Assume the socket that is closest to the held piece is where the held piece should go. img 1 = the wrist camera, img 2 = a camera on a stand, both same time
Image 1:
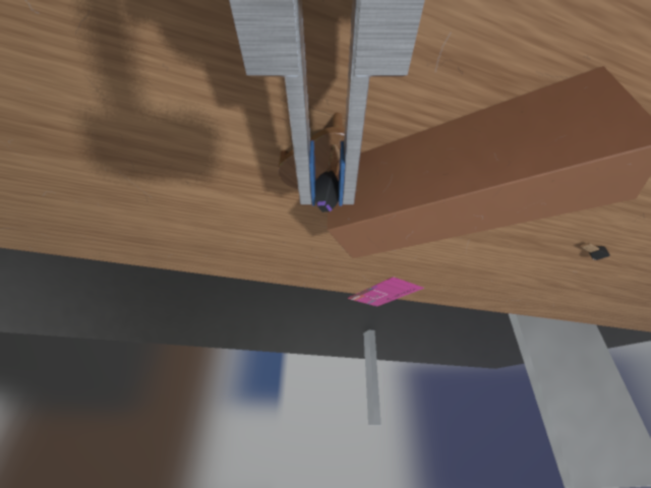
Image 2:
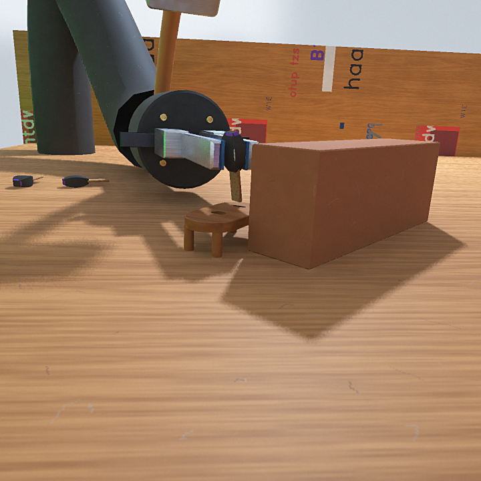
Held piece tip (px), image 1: x=336, y=148
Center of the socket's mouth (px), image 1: x=336, y=151
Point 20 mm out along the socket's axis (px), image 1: x=336, y=178
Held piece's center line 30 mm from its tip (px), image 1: x=326, y=195
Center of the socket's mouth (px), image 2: x=239, y=206
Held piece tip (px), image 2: x=236, y=200
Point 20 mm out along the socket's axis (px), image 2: x=240, y=169
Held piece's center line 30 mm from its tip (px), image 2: x=232, y=146
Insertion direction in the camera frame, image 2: [-0.04, 0.96, 0.28]
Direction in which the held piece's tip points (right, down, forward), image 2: [0.08, 0.90, 0.43]
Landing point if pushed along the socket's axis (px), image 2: x=236, y=204
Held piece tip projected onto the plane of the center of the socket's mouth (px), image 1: x=336, y=146

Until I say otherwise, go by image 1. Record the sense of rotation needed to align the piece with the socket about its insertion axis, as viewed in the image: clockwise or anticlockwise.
anticlockwise

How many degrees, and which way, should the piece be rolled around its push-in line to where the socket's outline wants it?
14.9° counterclockwise.

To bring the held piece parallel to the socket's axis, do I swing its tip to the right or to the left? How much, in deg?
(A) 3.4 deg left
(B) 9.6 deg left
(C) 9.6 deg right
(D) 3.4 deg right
B

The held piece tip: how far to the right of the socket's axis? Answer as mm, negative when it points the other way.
0

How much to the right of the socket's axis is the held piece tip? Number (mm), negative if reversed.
0

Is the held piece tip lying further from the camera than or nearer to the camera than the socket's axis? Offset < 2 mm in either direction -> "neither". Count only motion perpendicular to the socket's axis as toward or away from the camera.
Nearer

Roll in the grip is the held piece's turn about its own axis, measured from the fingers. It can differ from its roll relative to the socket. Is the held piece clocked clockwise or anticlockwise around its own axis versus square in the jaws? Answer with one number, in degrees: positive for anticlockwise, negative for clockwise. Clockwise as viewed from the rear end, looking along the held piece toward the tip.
24.8

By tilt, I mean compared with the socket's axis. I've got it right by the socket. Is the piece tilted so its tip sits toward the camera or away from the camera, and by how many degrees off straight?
Tip toward the camera, 6.3°

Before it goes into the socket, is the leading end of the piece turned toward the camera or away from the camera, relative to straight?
toward

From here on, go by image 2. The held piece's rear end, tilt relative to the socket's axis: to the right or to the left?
Left

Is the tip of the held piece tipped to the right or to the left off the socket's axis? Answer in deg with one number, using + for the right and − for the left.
6.4
